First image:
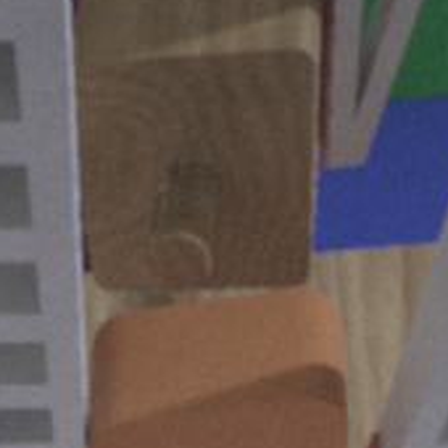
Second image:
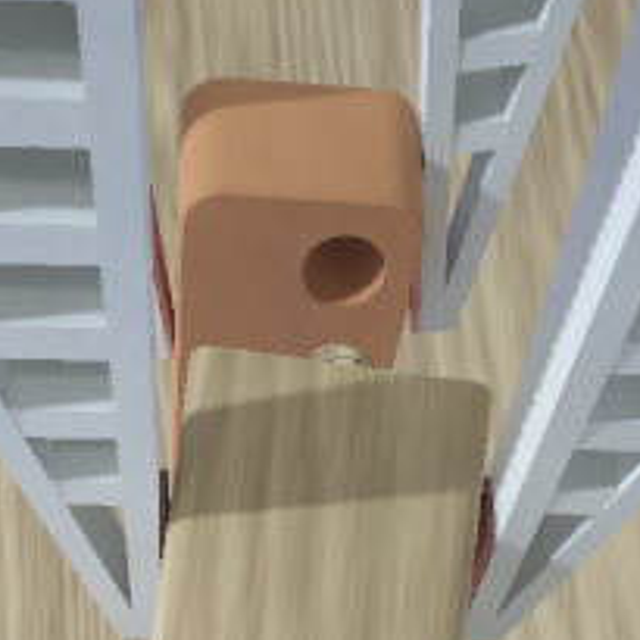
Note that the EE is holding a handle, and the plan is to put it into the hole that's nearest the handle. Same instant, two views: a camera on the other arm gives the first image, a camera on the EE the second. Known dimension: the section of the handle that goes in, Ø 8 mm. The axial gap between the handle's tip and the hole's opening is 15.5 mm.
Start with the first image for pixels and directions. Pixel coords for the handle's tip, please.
(178, 265)
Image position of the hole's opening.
(171, 373)
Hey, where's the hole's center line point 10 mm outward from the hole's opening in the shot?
(171, 310)
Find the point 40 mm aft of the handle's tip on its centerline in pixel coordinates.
(216, 45)
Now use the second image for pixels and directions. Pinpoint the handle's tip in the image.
(340, 371)
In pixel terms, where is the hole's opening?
(343, 272)
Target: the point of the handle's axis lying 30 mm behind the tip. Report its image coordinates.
(310, 604)
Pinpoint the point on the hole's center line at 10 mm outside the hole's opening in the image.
(345, 342)
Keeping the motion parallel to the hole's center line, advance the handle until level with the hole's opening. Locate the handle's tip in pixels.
(336, 260)
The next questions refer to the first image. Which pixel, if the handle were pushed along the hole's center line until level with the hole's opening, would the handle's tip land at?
(178, 361)
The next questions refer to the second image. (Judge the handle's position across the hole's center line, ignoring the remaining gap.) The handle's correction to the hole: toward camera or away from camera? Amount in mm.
Away from camera, 1.7 mm.
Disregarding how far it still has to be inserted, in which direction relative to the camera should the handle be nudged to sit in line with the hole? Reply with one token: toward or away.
away
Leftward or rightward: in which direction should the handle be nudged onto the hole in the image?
Rightward
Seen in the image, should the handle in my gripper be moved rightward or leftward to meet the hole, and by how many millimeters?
Rightward, 0.7 mm
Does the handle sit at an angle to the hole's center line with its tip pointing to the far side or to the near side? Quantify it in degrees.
Far side, 2°
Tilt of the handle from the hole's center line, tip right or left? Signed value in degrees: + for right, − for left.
7
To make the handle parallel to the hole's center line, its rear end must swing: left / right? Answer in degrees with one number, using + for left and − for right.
-7
